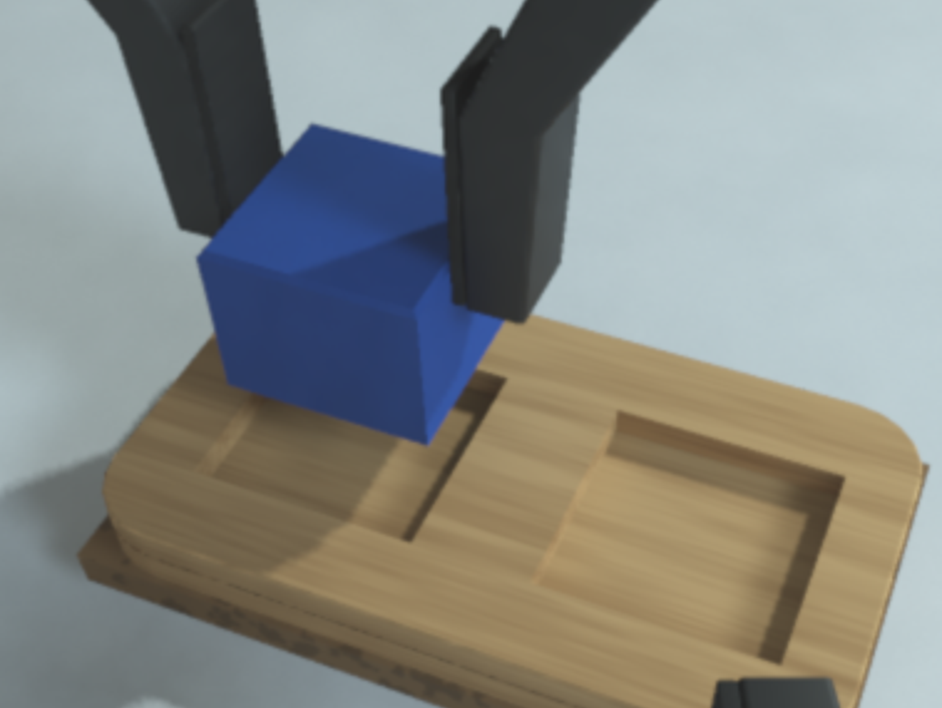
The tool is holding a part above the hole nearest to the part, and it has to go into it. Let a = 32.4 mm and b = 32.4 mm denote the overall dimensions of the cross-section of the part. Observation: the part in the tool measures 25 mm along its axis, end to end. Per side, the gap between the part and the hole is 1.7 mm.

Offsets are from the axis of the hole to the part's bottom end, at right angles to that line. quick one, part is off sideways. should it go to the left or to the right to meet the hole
to the left
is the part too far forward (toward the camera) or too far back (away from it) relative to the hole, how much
too far back, 7.3 mm
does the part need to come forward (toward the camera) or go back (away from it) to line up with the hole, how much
forward, 7.3 mm
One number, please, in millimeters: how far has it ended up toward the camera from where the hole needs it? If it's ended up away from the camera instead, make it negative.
-7.3 mm
